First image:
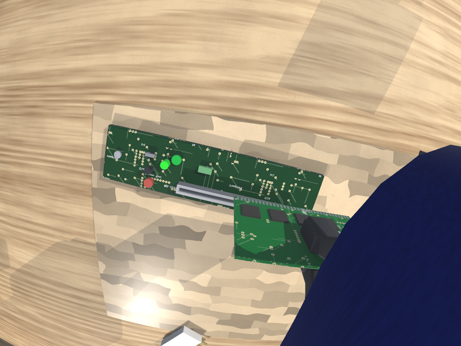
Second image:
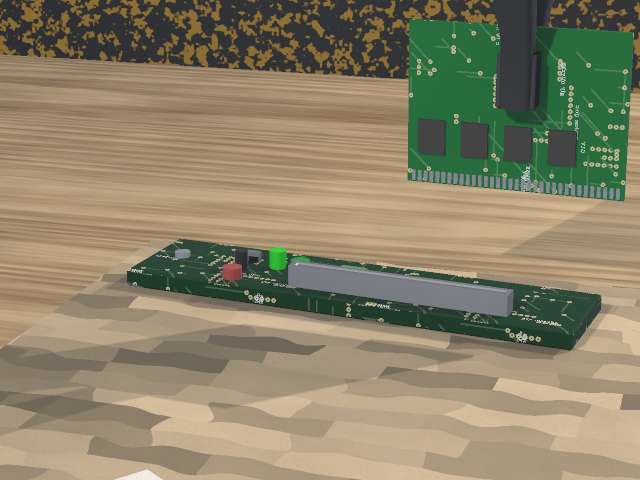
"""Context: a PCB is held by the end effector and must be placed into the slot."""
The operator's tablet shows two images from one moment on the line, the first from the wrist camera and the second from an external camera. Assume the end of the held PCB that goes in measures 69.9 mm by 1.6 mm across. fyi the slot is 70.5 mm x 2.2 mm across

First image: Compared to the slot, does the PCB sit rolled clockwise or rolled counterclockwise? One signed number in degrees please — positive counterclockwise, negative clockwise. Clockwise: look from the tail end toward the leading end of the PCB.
+2.3
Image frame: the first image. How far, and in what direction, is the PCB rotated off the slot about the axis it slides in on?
2.3 degrees counterclockwise
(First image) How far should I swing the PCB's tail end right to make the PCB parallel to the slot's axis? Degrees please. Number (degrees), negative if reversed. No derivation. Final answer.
+1.1
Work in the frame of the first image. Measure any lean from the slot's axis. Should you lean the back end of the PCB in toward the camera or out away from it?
toward
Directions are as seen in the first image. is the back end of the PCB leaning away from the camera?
yes
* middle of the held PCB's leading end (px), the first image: [295, 208]
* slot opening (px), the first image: [231, 201]
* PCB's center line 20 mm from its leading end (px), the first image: [303, 226]
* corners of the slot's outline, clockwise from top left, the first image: [181, 188], [281, 210], [280, 213], [180, 191]
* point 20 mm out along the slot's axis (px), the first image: [231, 214]
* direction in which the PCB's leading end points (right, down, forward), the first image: [0.01, -0.32, 0.95]
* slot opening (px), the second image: [398, 277]
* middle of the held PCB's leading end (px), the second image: [513, 190]
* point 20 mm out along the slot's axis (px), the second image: [399, 217]
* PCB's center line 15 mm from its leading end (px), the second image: [515, 144]
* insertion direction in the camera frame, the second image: [-0.01, 0.96, 0.29]
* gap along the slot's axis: 28.7 mm
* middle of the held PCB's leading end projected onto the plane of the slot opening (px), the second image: [510, 275]
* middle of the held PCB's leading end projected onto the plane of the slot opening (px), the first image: [285, 190]
